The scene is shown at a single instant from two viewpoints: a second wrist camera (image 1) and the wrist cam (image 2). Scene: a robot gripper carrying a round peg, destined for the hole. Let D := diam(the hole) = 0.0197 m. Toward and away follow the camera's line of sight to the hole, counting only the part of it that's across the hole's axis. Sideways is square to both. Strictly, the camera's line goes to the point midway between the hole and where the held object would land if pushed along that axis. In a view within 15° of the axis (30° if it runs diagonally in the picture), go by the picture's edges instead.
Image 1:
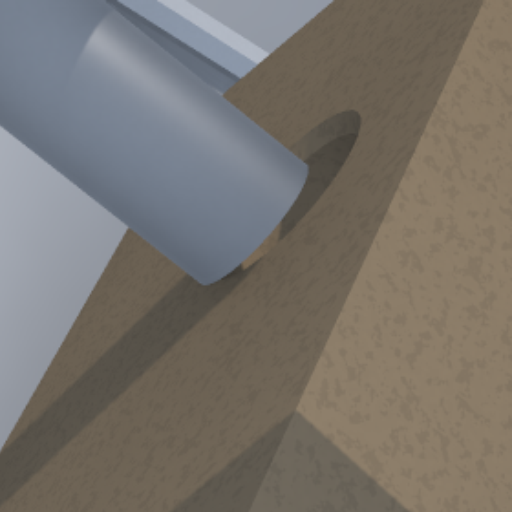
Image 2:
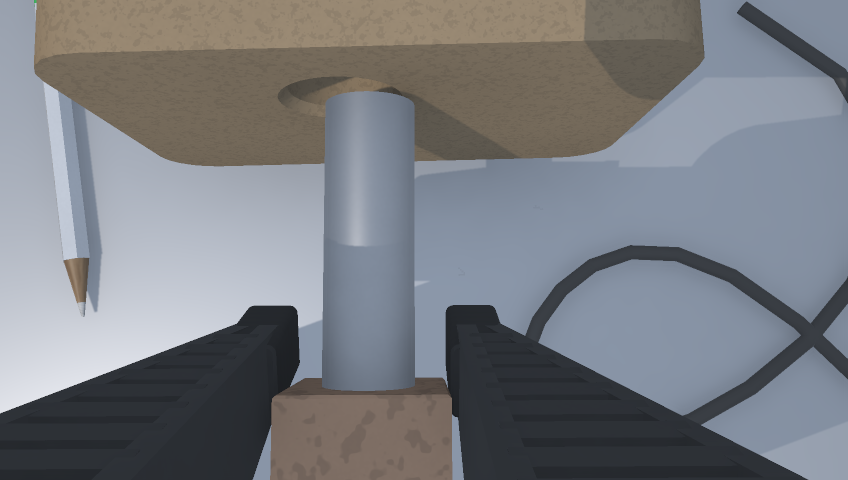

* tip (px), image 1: (251, 224)
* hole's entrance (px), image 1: (280, 196)
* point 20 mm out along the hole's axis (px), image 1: (142, 87)
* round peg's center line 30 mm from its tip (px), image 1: (40, 56)
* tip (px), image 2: (370, 105)
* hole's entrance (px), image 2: (341, 99)
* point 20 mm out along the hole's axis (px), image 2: (342, 203)
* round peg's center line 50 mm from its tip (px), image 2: (368, 374)
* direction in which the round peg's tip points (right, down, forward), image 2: [0.00, -0.99, 0.11]
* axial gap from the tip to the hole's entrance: 1.3 mm
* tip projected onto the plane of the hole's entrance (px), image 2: (370, 98)
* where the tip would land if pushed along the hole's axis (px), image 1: (260, 231)

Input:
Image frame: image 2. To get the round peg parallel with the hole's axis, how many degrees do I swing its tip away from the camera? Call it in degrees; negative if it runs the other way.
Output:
1

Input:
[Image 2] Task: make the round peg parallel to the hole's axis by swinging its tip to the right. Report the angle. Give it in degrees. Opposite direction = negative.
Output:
-1

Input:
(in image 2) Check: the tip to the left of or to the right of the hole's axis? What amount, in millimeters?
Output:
right, 5.4 mm

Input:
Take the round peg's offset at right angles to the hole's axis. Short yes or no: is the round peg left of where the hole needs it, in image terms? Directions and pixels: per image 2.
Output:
No

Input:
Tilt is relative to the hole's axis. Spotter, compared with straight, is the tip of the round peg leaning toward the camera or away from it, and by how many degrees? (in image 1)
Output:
Toward the camera, 2°

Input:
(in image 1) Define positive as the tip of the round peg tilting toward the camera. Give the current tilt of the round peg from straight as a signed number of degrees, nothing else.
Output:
2
